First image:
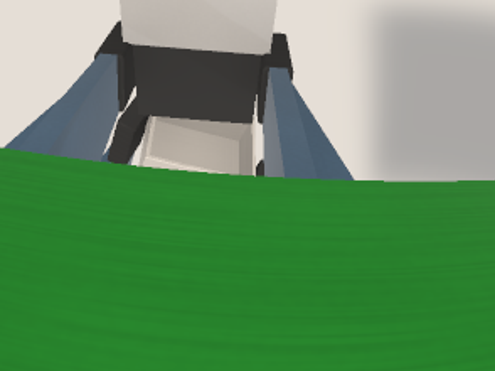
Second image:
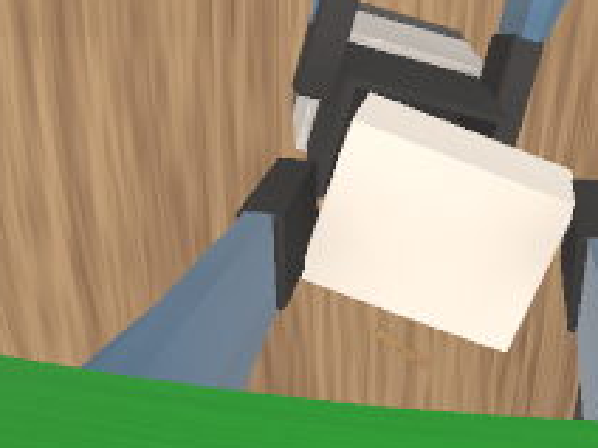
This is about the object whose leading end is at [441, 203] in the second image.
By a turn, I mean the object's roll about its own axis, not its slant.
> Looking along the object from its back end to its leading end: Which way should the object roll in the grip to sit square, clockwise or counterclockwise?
counterclockwise
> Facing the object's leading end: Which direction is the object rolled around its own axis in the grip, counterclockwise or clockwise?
counterclockwise
